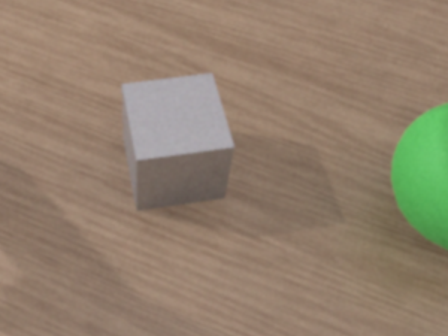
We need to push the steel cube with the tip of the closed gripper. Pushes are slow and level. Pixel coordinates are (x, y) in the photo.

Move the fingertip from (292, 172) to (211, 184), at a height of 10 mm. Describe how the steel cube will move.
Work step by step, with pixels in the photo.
In the photo, it goes mostly left.
The center of mass is at (174, 142). Projected to the push's height, it's at (173, 155).
The push's line passes below the center of mass.
Pushing left, below the center of mass, turns it clockwise.
Answer: It slides, and turns clockwise by about 35° (seen from above).
